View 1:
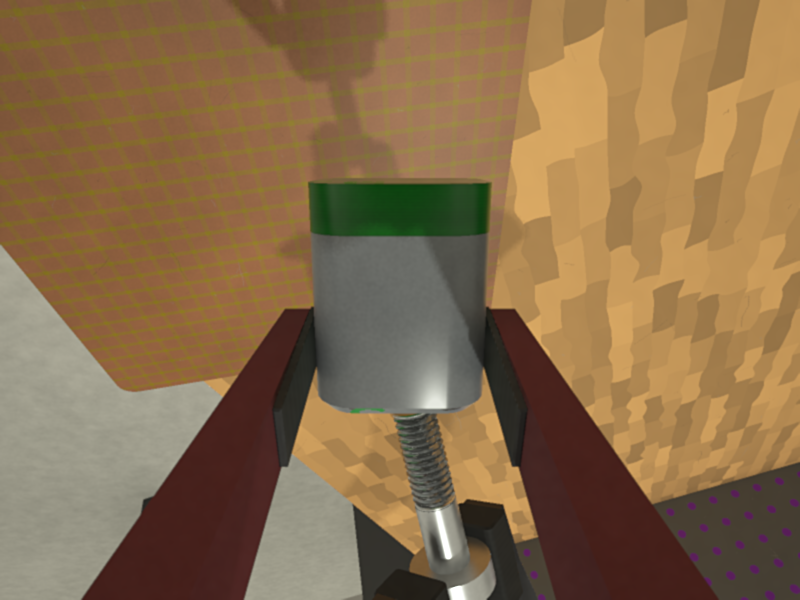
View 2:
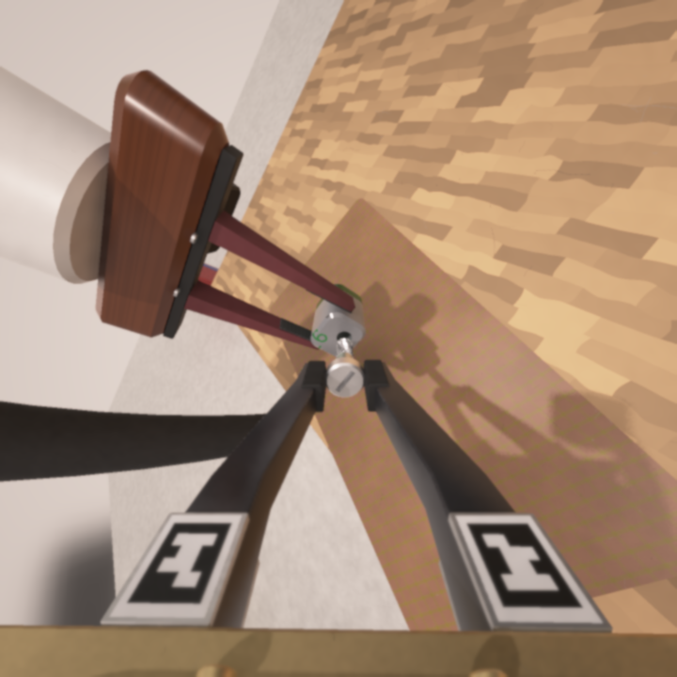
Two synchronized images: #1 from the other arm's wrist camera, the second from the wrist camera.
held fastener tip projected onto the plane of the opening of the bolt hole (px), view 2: (344, 337)
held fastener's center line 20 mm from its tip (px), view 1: (433, 491)
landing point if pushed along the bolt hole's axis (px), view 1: (413, 378)
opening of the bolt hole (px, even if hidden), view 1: (413, 378)
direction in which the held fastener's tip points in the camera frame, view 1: [-0.23, -0.97, -0.10]
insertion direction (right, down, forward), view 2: [0.02, -0.61, 0.79]
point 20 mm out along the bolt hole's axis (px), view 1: (412, 458)
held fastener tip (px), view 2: (344, 344)
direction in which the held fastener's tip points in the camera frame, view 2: [0.02, -0.37, 0.93]
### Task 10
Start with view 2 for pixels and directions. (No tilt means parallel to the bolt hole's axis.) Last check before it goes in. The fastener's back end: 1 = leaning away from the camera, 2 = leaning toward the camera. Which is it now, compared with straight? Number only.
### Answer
2
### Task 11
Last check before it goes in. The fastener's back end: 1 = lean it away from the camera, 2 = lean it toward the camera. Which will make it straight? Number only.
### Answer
1
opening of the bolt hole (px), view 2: (344, 337)
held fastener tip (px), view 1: (413, 407)
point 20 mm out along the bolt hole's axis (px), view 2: (344, 358)
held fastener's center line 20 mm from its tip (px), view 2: (344, 358)
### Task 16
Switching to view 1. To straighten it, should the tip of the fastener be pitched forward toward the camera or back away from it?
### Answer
The tip should be pitched forward toward the camera.
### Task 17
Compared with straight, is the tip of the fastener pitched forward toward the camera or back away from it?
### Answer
The tip is pitched back away from the camera.
